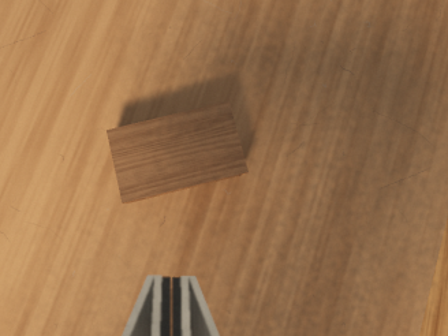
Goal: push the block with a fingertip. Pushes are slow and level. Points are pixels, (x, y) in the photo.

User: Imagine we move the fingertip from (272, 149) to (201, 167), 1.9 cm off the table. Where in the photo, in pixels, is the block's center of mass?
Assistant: (176, 153)

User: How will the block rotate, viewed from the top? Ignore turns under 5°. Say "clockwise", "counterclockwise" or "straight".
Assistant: clockwise
